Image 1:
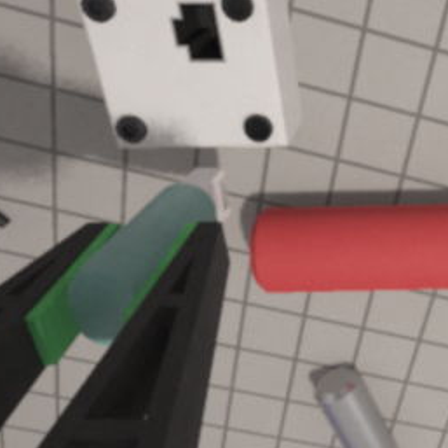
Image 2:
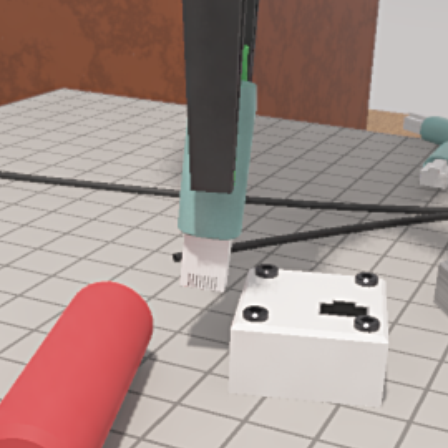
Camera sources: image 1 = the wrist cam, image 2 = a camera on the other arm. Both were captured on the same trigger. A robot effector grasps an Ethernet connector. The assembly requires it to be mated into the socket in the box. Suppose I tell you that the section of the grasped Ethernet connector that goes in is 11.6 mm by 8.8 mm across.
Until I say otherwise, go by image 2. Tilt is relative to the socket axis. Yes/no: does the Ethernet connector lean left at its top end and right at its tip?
no

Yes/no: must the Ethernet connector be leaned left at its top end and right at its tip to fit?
yes

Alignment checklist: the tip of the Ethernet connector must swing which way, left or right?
right

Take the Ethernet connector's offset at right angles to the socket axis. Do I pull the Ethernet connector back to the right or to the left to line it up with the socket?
right

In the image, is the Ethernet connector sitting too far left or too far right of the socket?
Left

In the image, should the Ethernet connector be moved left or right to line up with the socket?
Right

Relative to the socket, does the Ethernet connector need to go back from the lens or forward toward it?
Forward toward the lens, 6.4 mm.

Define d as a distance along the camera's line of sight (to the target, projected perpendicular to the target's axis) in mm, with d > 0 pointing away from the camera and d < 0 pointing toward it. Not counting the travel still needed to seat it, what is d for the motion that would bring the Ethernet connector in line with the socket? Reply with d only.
-6.4

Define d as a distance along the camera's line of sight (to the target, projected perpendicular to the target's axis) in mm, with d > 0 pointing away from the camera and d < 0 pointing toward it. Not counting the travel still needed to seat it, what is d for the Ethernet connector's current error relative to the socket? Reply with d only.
6.4
